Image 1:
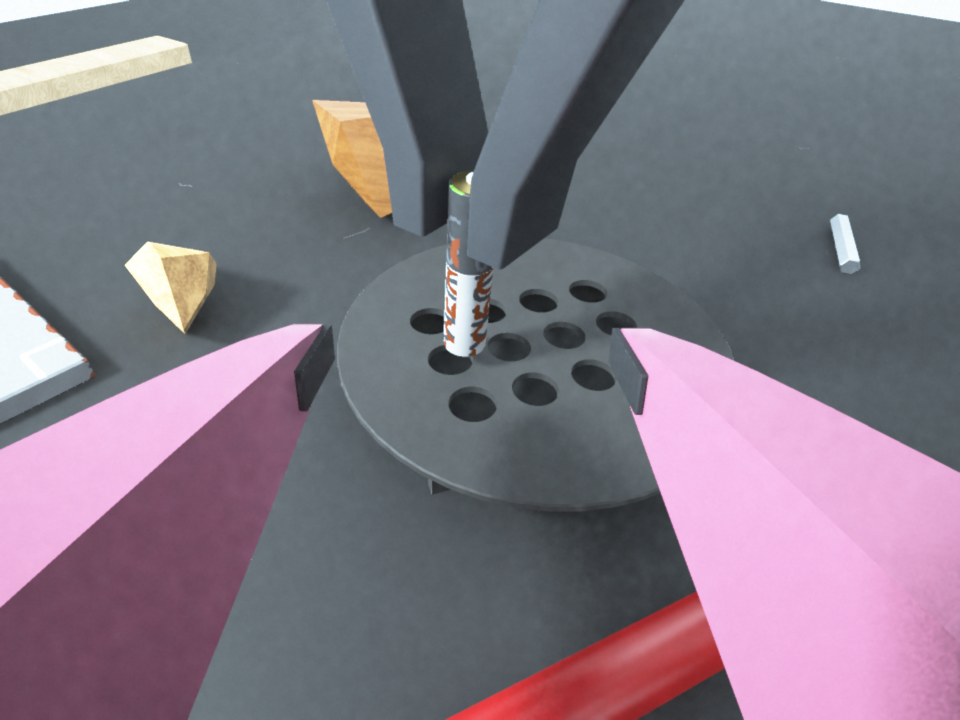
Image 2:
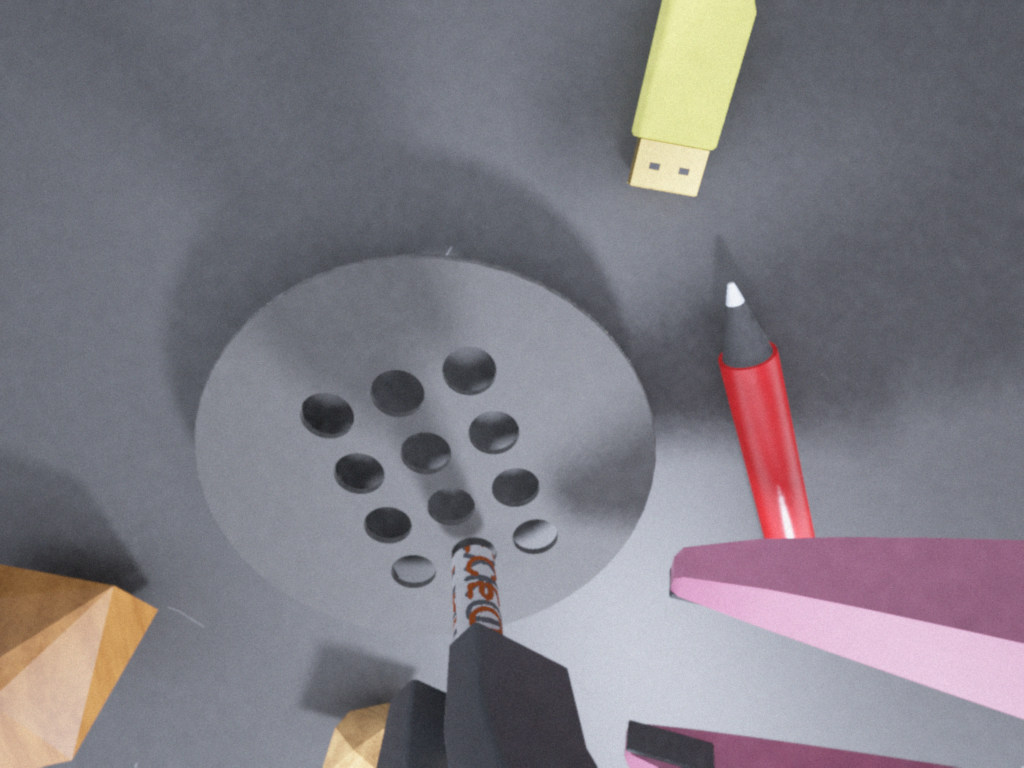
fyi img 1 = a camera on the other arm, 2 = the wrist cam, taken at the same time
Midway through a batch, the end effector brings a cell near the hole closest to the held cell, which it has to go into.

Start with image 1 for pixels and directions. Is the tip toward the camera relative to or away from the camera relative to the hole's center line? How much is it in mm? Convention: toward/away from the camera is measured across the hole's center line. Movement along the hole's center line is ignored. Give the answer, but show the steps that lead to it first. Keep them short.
Image 1: tip at (464, 342), hole at (450, 359)
Image 2: tip at (473, 560), hole at (473, 554)
Let g be the gap along the axis, d the offset away from image 1's camera, and s the offset to the right in image 1
s ≈ 3.5 mm
In image 1 it looks 4.2 mm out along the axis: 0.74 g + 0.67 d - 0.01 s = 4.2
In image 2 it looks -0.2 mm across the axis (right is positive): -1.0 d + 0.02 s = -0.2
Solving: g = 5.5 mm, d = 0.3 mm
=> 0.3 mm away
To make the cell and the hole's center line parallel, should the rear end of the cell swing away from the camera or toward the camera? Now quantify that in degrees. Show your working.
If it were straight, the cell would be seen about 49° from end-on
It's seen about 46° from end-on
Its rear end leans 49 - 46 = 3° toward the camera, so its tip points away from the camera
=> 3° away
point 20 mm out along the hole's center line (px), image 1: (452, 295)
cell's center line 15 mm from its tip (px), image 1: (467, 296)
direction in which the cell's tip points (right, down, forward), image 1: [-0.07, 0.70, 0.71]
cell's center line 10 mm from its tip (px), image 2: (475, 592)
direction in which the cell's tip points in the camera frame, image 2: [-0.12, -0.44, 0.89]
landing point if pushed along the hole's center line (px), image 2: (473, 544)
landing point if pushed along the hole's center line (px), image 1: (463, 359)
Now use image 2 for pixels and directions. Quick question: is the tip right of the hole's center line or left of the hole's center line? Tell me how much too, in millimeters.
0.2 mm left
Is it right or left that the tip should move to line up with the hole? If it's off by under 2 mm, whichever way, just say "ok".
ok
